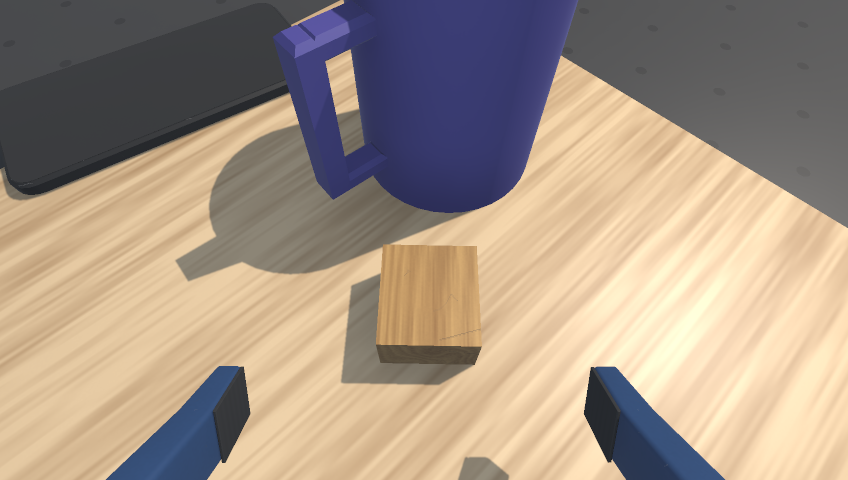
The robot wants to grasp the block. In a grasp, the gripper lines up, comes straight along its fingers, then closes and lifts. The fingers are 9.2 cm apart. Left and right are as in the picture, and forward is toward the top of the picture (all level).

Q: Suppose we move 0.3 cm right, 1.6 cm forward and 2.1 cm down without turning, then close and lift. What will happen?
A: The fingers miss it, and close on air.

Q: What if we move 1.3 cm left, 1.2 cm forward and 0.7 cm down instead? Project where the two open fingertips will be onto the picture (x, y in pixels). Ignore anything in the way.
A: (220, 352) and (529, 353)

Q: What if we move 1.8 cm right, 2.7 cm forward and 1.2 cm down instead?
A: (331, 312) and (613, 313)

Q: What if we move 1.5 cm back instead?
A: (235, 452) and (597, 452)

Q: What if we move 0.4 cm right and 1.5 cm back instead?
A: (252, 450) and (614, 450)

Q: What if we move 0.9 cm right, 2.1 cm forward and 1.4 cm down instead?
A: (304, 333) and (590, 333)
